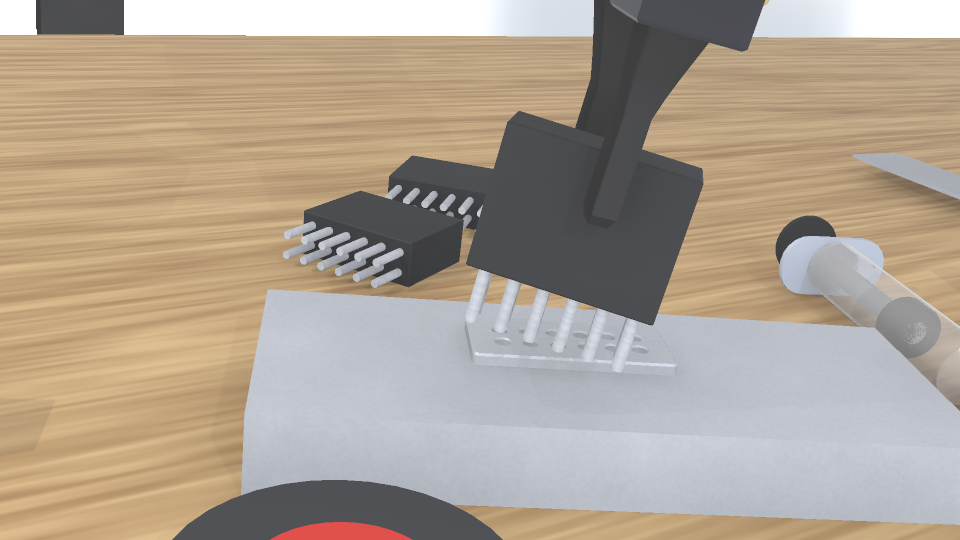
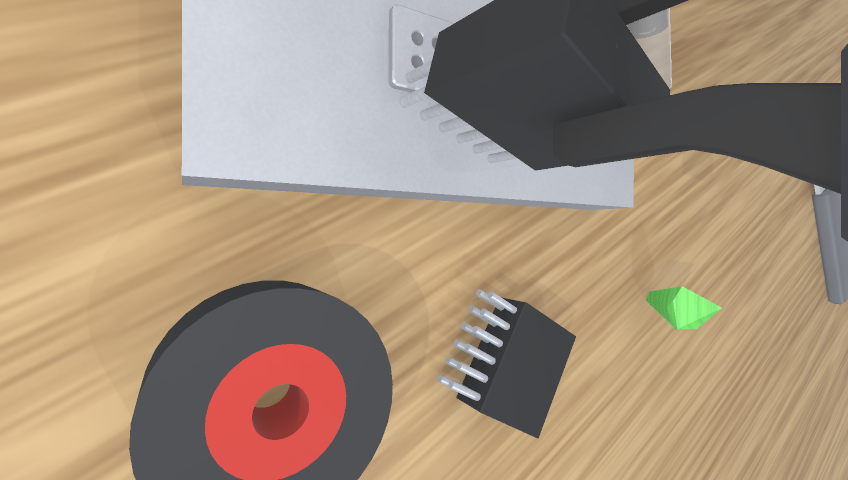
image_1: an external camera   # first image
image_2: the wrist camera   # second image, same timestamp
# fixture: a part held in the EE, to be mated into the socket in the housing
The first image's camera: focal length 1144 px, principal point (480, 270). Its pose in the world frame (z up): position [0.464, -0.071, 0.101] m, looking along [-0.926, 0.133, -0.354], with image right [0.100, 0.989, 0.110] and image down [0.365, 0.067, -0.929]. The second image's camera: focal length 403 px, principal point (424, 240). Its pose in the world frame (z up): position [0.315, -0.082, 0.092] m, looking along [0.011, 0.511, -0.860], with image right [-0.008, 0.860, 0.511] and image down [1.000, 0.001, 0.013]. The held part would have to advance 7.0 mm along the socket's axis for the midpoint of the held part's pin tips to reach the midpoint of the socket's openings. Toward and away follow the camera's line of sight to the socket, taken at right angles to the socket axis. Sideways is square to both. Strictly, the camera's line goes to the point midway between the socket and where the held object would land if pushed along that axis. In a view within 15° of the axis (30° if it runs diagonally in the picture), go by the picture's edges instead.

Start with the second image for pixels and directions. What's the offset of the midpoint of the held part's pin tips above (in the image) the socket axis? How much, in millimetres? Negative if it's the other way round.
-9.7
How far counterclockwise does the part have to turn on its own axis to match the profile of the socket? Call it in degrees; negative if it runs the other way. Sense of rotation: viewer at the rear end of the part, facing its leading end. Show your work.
Across its leading end, its midline runs from (450, 137) to (457, 106)
Matched to the socket, that would run from (453, 139) to (453, 104)
So it's rolled about 17° clockwise
Answer: 17
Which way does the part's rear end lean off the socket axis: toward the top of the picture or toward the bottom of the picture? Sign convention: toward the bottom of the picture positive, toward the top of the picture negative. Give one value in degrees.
4
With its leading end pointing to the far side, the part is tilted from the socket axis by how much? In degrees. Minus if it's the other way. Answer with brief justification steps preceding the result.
If it were straight, the part would be seen about 38° from end-on
It's seen about 47° from end-on
Its rear end leans 47 - 38 = 9° to the far side, so its leading end points to the near side
Answer: -9
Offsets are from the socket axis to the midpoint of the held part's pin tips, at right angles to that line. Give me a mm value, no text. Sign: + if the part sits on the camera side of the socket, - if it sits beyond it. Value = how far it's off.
15.5
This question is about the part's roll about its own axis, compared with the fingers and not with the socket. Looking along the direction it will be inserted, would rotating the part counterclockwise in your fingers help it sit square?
Yes
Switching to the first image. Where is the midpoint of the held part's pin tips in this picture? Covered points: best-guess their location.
(544, 339)
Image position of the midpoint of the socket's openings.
(569, 339)
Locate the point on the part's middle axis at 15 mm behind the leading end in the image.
(571, 258)
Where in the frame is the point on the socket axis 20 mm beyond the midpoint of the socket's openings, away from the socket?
(585, 237)
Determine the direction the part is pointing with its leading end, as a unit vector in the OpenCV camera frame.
[-0.27, 0.91, 0.31]
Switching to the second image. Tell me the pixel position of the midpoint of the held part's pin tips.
(453, 122)
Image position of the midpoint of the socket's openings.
(466, 63)
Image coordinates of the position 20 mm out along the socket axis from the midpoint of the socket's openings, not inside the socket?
(530, 24)
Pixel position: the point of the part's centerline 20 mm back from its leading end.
(537, 95)
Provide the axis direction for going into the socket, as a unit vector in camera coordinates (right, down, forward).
[-0.51, -0.01, 0.86]
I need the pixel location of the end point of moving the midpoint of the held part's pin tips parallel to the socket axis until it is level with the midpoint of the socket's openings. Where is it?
(435, 129)
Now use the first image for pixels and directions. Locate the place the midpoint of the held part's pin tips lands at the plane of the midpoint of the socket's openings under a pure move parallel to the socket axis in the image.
(539, 377)
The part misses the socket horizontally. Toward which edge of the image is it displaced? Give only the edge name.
left
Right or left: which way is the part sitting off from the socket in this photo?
left
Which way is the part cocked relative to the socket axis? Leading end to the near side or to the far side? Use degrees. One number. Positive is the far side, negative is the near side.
-3
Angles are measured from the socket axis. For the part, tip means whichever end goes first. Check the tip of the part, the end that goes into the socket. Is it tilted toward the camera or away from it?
Toward the camera
